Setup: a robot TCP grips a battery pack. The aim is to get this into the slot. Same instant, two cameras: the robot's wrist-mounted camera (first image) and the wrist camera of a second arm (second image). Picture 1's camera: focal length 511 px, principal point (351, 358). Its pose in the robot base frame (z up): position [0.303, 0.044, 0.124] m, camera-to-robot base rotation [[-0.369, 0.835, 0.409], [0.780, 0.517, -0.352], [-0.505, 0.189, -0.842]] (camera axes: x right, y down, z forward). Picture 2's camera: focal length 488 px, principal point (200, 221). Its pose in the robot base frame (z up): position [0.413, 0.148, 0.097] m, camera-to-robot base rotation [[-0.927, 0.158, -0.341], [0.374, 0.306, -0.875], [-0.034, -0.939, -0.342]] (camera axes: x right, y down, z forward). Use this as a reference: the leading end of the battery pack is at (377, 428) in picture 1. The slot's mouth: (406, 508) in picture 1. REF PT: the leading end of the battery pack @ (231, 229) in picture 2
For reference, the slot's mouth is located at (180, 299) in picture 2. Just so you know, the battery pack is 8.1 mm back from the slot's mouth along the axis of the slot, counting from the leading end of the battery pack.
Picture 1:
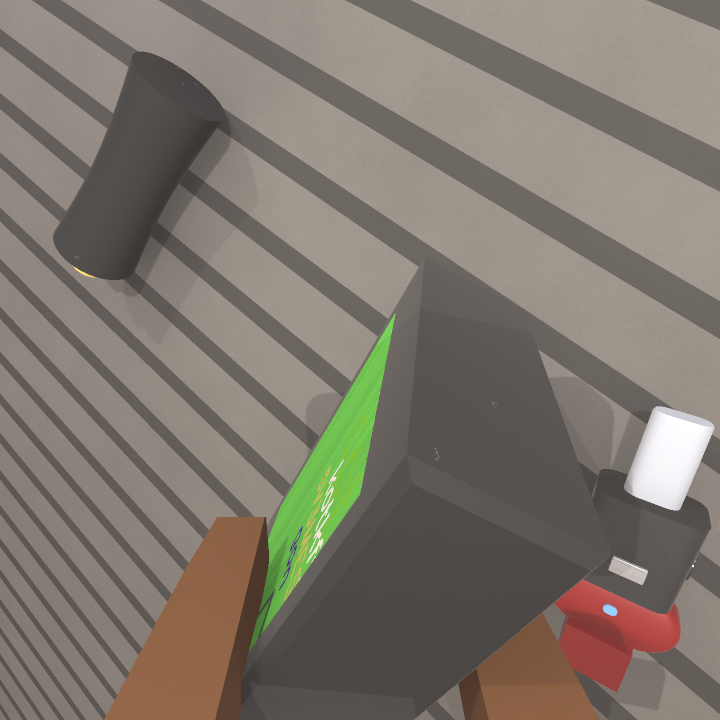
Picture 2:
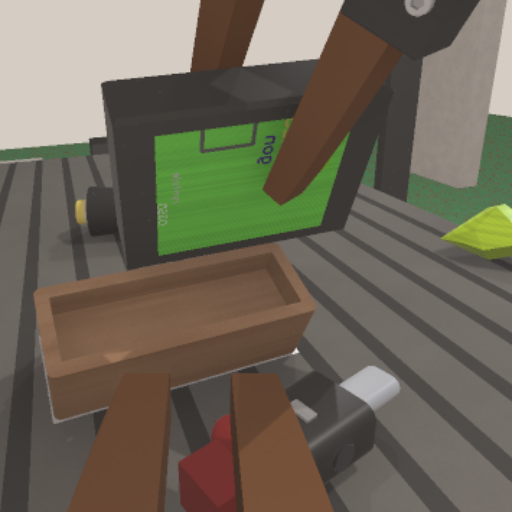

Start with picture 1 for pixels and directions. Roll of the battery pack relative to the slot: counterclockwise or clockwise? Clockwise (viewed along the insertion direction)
clockwise
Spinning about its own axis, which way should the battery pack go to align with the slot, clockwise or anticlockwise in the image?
It should go anticlockwise.
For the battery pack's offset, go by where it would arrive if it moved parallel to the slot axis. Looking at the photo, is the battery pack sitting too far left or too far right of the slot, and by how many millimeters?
Too far left, 6.9 mm
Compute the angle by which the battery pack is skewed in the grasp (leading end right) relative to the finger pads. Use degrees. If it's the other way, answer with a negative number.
9
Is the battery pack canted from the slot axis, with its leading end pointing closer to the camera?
yes
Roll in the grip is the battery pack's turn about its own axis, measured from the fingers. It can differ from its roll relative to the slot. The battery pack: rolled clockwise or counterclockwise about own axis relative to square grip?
clockwise
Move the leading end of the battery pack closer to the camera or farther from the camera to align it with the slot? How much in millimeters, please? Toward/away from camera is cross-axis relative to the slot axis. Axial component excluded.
farther, 25.5 mm
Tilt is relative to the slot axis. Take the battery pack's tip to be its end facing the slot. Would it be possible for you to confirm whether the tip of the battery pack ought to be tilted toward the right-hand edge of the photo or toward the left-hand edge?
It ought to be tilted toward the left-hand edge.
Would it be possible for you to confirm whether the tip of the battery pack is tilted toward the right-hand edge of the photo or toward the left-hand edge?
It is tilted toward the right-hand edge.
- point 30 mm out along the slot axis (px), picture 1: (404, 625)
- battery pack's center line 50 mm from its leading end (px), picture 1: (325, 705)
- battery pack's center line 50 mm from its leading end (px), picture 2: (249, 85)
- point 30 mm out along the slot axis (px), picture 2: (193, 226)
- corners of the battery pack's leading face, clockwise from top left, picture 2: (122, 230), (316, 196), (337, 229), (131, 268)
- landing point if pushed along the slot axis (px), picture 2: (226, 247)
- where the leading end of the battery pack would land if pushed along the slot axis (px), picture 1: (379, 407)
